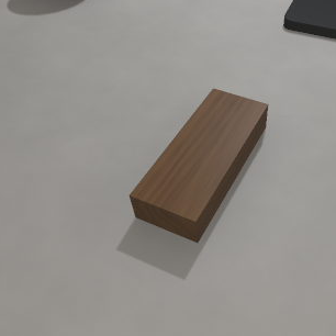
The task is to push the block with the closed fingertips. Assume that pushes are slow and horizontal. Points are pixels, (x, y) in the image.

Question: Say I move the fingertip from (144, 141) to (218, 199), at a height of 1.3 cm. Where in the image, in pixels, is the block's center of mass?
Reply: (206, 157)

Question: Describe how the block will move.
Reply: It slides, and turns counterclockwise by about 45° (seen from above).
